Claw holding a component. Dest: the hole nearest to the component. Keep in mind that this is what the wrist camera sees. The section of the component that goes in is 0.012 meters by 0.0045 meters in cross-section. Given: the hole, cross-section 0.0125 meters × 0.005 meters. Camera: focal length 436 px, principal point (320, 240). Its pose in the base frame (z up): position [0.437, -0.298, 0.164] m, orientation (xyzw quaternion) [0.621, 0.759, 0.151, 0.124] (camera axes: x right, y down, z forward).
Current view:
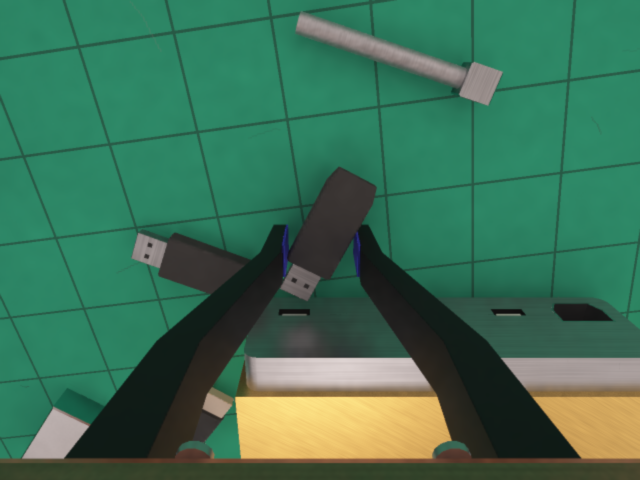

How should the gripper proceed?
Tilt the component's rear end 28 deg left and 3 deg closer to the camera, pivoting on its tip. Then guide it straight in.
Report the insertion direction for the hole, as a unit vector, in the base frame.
[0.98, 0.20, 0.00]
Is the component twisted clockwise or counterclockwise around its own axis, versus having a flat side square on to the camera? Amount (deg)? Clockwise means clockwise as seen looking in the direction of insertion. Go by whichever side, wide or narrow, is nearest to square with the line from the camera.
10 deg counterclockwise
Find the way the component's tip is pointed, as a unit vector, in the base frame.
[0.96, -0.28, 0.08]
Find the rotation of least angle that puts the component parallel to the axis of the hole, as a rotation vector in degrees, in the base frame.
[-1, 5, 28]
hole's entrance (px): (294, 312)
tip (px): (293, 292)
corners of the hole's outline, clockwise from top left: (279, 308), (310, 308), (309, 315), (278, 315)
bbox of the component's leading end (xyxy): [279, 284, 307, 301]
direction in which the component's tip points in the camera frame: [-0.46, 0.85, 0.26]
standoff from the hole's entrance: 9 mm
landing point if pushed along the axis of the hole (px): (294, 312)
